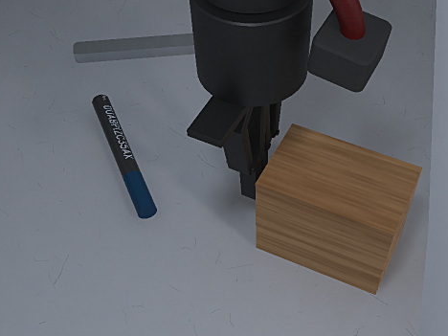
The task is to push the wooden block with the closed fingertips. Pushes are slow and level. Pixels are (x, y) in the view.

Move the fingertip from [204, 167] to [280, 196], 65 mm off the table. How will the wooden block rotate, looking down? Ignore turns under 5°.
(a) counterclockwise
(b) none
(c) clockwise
a
